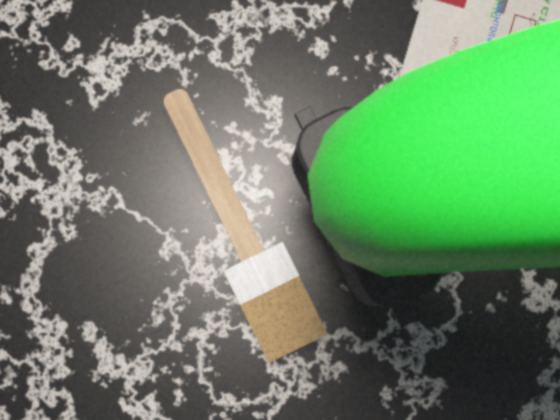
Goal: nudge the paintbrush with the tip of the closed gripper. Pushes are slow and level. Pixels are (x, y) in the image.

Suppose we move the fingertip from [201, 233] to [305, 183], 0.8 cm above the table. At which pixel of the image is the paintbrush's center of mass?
[248, 247]

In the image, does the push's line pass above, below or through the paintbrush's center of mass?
Above it

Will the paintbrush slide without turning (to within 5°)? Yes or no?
No
